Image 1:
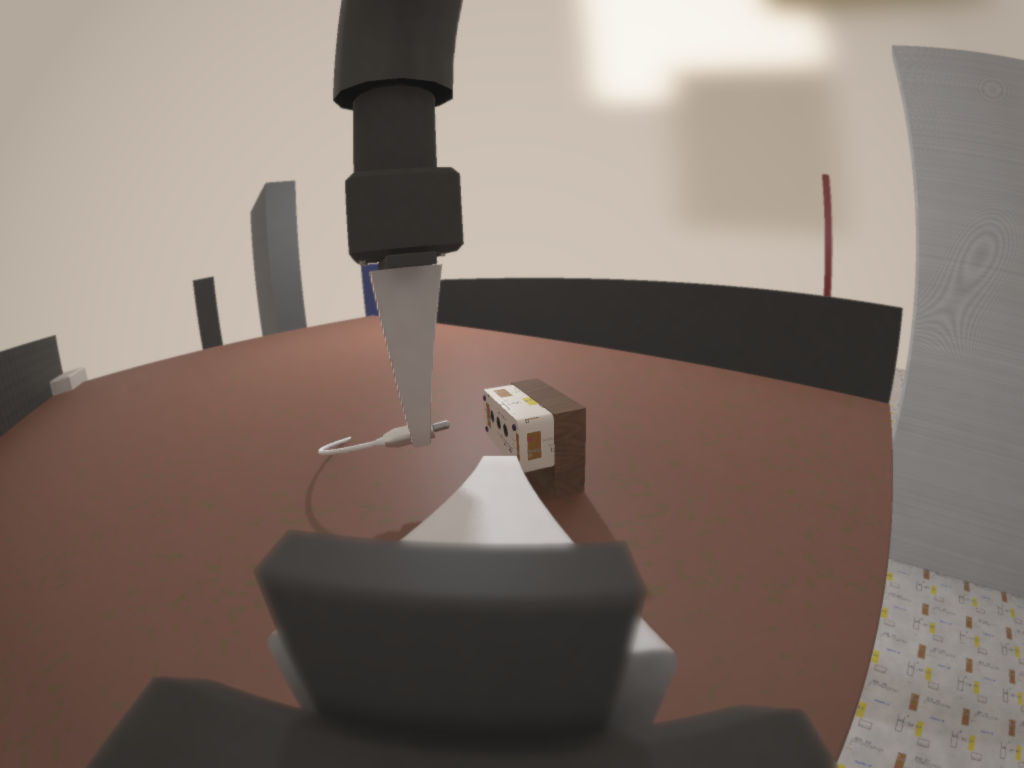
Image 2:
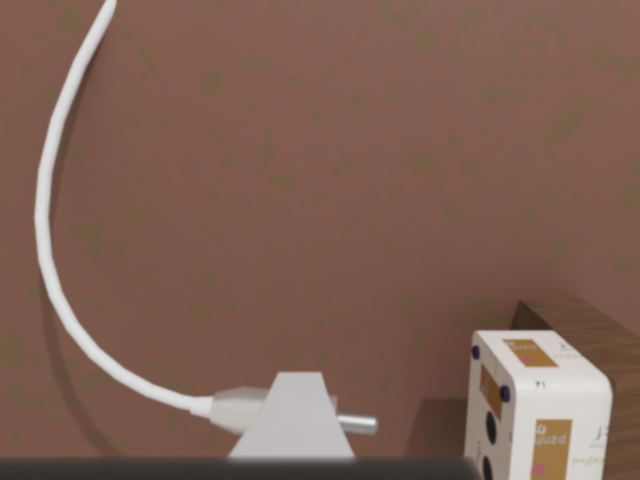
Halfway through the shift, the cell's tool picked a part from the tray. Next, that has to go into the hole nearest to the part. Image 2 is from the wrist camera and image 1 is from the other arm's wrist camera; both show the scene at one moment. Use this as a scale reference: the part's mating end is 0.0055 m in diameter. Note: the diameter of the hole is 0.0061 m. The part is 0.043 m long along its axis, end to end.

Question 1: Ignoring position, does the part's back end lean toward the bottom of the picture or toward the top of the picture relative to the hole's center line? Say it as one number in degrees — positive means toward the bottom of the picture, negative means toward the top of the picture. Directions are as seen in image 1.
5
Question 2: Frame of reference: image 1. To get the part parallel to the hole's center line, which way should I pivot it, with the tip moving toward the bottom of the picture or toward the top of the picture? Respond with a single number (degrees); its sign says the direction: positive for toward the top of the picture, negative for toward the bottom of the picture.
-5
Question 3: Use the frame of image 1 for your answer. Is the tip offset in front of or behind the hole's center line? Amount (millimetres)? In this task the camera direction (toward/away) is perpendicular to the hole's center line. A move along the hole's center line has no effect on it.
0.6 mm behind
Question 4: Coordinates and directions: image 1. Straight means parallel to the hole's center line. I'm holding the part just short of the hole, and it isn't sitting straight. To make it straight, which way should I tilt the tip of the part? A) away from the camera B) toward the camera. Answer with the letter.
A
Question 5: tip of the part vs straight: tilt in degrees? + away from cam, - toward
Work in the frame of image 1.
-5°
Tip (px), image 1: (449, 424)
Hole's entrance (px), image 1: (492, 416)
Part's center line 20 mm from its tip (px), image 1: (419, 432)
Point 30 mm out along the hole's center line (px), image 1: (448, 423)
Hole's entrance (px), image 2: (491, 427)
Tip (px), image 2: (377, 425)
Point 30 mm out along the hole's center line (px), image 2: (374, 427)
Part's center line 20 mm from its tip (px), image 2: (300, 417)
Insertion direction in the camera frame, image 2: [1.00, 0.00, 0.00]
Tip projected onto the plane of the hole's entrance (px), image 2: (490, 425)
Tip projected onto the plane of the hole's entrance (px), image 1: (492, 416)
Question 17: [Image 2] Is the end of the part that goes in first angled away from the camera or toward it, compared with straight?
toward
